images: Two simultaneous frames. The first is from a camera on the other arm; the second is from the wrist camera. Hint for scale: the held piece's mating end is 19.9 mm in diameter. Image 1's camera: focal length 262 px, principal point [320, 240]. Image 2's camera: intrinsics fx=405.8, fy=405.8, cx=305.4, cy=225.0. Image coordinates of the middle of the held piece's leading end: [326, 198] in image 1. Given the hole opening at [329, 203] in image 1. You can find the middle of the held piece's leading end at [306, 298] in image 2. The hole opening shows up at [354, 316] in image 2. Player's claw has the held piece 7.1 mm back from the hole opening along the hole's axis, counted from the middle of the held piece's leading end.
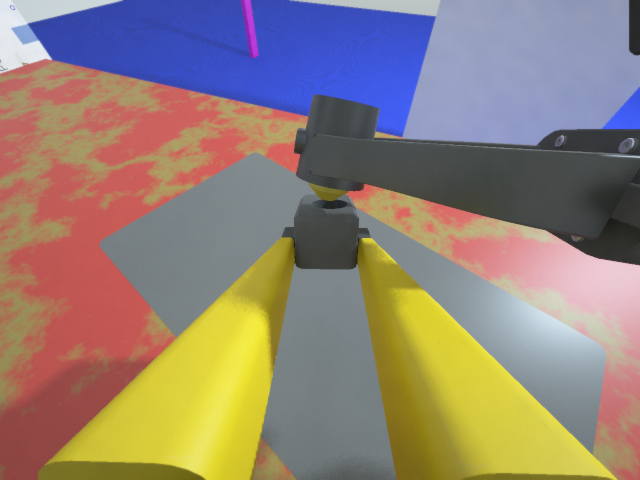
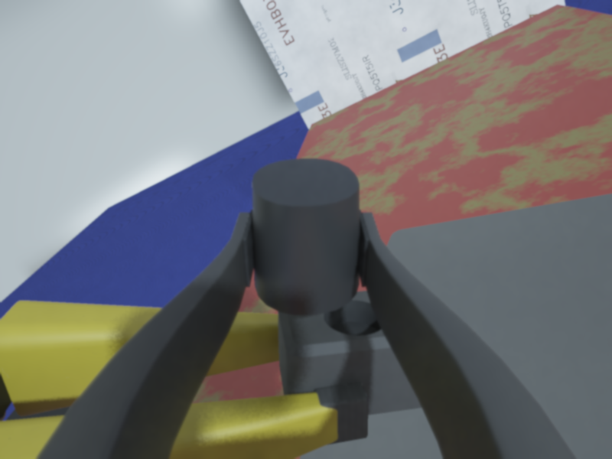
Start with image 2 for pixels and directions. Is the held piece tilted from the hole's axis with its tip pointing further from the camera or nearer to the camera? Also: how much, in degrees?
further, 11°

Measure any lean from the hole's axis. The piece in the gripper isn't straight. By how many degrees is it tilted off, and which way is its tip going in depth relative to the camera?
11°, tip away from the camera

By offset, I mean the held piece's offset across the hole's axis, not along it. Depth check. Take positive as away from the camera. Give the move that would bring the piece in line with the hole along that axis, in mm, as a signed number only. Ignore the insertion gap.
+1.8

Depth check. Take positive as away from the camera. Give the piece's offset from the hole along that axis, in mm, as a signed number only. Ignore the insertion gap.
-1.8
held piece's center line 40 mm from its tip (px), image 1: [345, 108]
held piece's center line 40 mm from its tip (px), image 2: [305, 187]
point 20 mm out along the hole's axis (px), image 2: [357, 261]
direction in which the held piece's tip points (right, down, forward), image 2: [0.01, 0.85, 0.53]
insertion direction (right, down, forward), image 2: [0.00, 0.93, 0.36]
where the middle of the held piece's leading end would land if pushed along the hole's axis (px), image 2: [306, 317]
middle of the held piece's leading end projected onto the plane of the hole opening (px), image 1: [326, 212]
